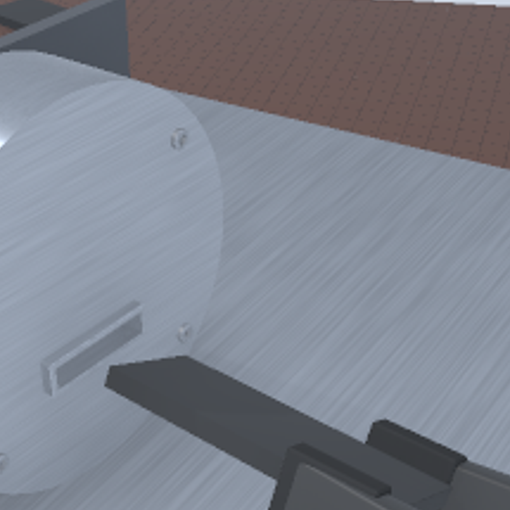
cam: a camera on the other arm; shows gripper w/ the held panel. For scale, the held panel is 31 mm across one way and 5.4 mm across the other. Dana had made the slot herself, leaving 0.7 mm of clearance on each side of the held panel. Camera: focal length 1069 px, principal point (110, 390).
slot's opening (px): (100, 350)
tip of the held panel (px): (146, 369)
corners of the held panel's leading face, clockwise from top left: (108, 365), (185, 354), (180, 373), (103, 386)
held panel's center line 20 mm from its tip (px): (206, 401)
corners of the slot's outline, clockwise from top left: (55, 368), (141, 311), (142, 332), (58, 390)
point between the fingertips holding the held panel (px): (328, 463)
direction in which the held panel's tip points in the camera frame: [-0.72, -0.40, 0.57]
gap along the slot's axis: 16.2 mm
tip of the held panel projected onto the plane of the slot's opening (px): (100, 346)
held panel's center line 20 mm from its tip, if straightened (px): (207, 400)

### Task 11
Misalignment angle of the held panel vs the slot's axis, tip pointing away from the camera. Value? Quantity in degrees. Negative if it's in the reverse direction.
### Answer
+0.1

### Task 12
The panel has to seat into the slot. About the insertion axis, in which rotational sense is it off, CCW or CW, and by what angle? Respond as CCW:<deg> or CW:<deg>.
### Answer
CW:24.8
